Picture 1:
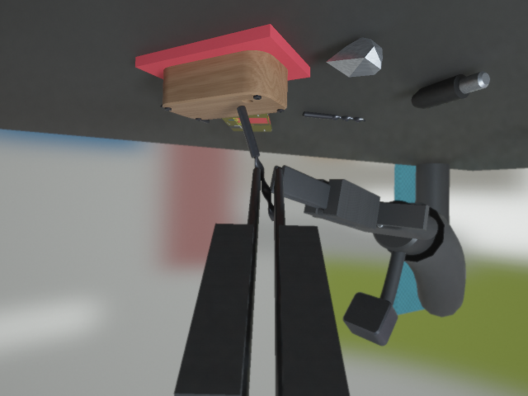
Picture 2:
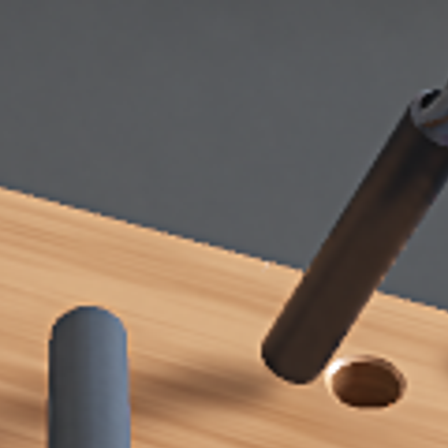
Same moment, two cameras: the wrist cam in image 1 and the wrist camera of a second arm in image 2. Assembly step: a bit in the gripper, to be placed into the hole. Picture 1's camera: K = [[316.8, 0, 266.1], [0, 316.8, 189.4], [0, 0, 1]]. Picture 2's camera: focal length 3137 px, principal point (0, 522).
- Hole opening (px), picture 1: (247, 101)
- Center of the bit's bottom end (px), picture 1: (240, 107)
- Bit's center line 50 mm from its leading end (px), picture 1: (267, 196)
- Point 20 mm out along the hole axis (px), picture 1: (246, 139)
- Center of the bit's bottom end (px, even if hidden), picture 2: (289, 360)
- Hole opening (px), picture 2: (365, 381)
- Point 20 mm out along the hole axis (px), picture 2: (398, 166)
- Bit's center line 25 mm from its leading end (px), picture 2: (428, 144)
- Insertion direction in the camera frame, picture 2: [-0.03, 0.70, 0.71]
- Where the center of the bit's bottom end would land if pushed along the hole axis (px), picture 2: (287, 380)
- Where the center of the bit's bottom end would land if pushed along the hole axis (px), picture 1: (240, 103)
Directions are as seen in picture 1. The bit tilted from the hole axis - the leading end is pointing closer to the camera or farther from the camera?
Farther
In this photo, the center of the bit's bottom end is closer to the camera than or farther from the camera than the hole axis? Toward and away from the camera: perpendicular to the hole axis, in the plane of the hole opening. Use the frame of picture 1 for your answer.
Farther
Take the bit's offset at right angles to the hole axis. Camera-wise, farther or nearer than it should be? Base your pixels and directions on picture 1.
Farther
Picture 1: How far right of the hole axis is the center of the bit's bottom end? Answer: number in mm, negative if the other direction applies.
-3.4
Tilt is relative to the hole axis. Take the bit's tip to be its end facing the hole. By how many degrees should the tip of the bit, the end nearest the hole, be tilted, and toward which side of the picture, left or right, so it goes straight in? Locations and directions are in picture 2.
16.8° to the right
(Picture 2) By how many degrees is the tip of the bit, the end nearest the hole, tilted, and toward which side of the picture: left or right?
16.8° to the left
